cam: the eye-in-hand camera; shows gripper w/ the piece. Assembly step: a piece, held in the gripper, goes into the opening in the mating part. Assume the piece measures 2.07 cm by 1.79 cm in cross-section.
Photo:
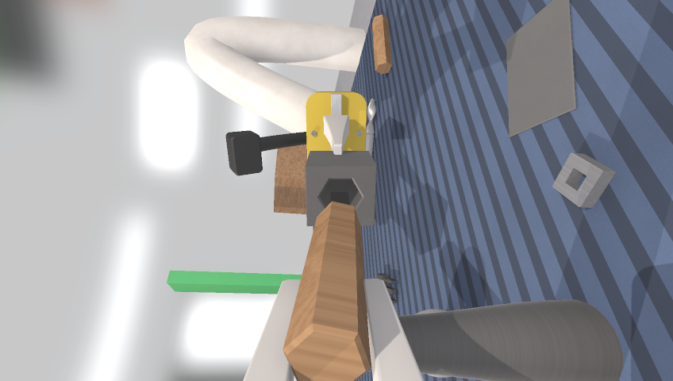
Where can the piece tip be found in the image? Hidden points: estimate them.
[339, 220]
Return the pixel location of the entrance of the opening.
[340, 197]
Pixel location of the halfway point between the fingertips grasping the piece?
[333, 284]
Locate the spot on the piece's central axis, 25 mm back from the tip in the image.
[336, 245]
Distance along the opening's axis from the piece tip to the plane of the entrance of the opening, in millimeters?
25.4 mm
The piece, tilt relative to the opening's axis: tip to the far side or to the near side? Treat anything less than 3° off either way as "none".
none
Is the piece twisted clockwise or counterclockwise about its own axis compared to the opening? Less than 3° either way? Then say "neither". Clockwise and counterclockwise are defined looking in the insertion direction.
Clockwise
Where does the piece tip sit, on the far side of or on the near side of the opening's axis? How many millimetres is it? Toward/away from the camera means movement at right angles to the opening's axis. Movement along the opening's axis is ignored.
2.5 mm to the far side
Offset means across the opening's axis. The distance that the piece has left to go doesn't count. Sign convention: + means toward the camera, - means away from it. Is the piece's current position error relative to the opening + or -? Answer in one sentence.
The error is -.
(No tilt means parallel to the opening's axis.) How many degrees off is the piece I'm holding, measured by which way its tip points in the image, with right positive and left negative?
3.1°
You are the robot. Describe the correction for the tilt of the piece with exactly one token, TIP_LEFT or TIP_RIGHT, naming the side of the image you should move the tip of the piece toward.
TIP_LEFT
